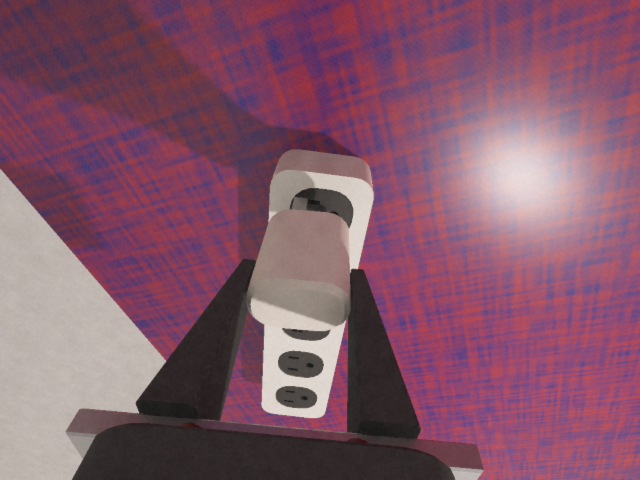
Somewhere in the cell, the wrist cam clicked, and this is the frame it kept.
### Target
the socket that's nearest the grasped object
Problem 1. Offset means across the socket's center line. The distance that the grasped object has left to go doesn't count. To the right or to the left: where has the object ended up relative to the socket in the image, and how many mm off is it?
To the left, 5 mm
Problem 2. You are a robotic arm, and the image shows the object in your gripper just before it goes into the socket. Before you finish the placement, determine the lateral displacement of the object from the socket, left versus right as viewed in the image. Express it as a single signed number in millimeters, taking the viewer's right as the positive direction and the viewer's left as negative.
-5 mm
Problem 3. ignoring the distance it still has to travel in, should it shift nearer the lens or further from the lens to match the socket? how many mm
further from the lens, 2 mm
